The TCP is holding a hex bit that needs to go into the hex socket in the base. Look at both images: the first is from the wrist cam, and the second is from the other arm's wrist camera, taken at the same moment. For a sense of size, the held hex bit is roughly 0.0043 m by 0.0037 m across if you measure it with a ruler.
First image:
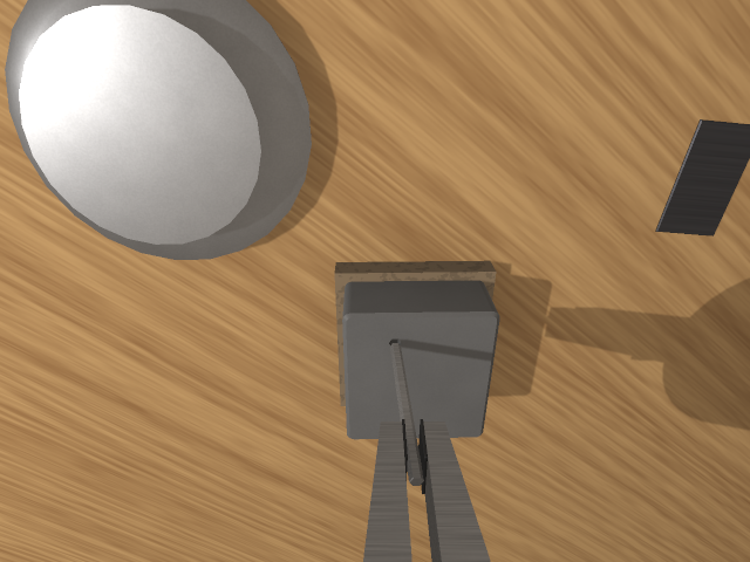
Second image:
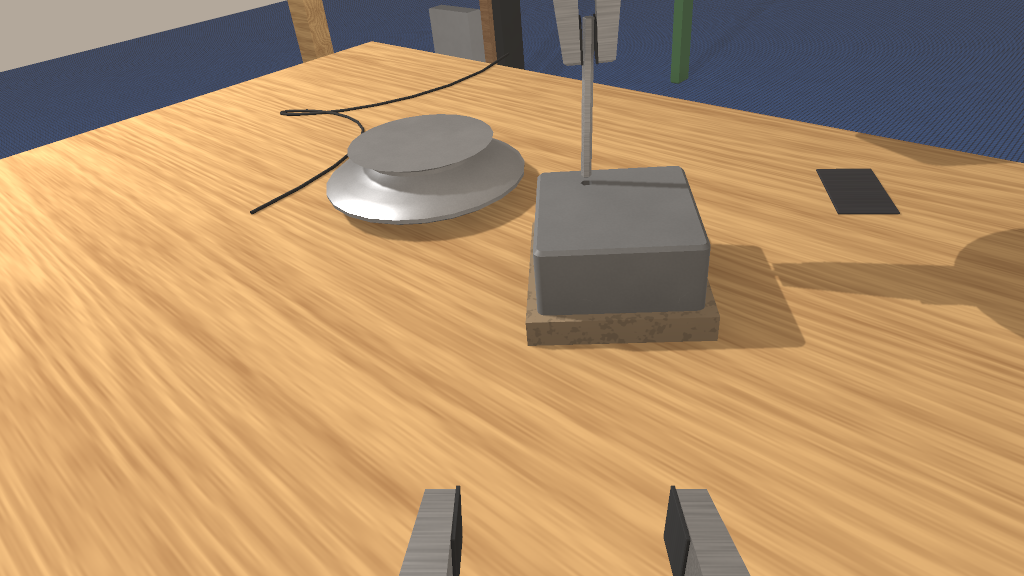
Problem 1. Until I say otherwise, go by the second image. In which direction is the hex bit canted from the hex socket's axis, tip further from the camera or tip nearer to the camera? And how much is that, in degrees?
1 degree further
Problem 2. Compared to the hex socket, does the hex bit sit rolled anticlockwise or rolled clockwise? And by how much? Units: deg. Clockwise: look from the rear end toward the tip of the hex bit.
Unclear from this view: probably between 8 degrees clockwise and 24 degrees anticlockwise. I'd look again from closer, or from another side.
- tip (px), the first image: (395, 346)
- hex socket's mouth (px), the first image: (395, 343)
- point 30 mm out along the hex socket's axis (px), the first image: (400, 394)
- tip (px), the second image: (586, 175)
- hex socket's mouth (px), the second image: (586, 182)
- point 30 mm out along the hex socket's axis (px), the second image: (585, 113)
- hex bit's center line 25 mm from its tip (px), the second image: (587, 117)
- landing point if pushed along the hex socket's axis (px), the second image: (586, 182)
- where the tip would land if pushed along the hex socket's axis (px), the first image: (394, 342)
